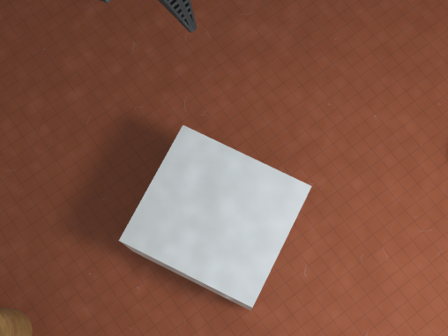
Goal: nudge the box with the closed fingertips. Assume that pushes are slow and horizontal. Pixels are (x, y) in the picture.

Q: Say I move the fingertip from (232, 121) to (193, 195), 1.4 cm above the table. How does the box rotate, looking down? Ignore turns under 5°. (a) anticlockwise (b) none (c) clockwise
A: a
